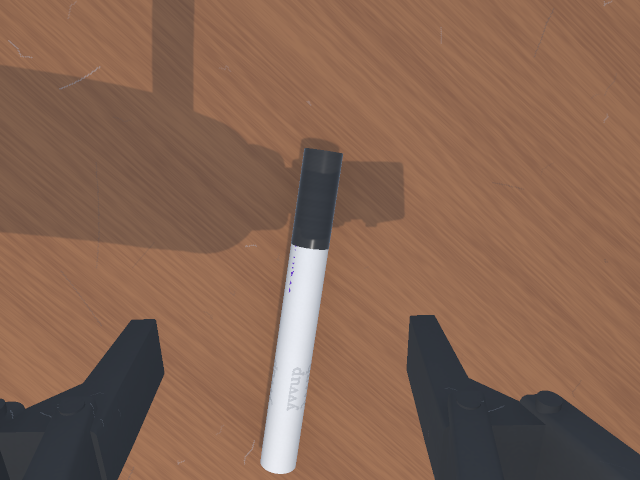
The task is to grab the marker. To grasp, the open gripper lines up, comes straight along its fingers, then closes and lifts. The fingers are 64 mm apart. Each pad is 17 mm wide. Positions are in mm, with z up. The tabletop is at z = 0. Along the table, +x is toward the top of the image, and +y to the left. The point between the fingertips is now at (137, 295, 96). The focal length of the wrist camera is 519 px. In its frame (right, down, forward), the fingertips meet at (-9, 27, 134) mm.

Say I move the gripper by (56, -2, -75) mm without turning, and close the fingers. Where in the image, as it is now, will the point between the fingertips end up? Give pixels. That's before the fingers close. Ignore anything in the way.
(302, 140)

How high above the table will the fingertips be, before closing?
21 mm

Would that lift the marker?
No.

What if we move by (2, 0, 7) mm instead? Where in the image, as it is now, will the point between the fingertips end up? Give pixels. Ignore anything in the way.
(282, 346)

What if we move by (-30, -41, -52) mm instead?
(406, 376)

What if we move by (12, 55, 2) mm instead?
(65, 302)

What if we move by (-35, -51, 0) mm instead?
(476, 471)
